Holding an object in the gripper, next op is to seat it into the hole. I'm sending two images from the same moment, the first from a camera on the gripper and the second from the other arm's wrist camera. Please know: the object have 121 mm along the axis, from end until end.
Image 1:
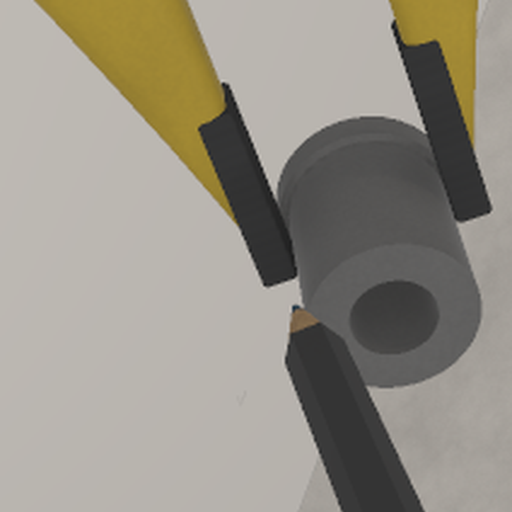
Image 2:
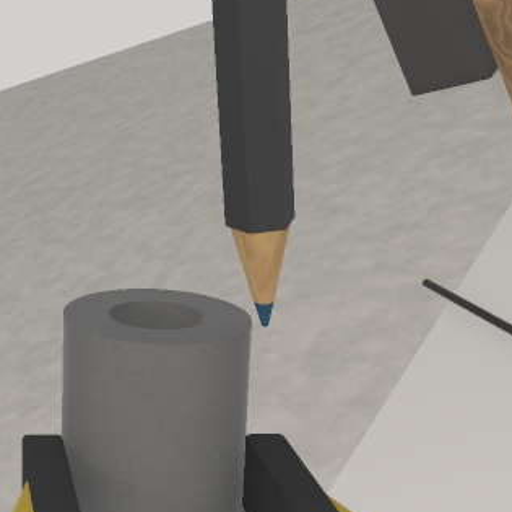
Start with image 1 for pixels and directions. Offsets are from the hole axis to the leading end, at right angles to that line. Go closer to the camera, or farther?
Farther.

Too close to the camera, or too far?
Too close.

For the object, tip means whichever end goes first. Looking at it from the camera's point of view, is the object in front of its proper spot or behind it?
front

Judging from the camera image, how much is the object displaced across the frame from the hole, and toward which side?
12.8 mm toward the left

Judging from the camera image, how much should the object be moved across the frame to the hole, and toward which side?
12.8 mm toward the right

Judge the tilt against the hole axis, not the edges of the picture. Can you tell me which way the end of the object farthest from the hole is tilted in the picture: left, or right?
Right

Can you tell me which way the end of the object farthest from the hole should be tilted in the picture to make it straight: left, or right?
Left

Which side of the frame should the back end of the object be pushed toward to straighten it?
Left

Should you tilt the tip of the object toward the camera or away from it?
toward
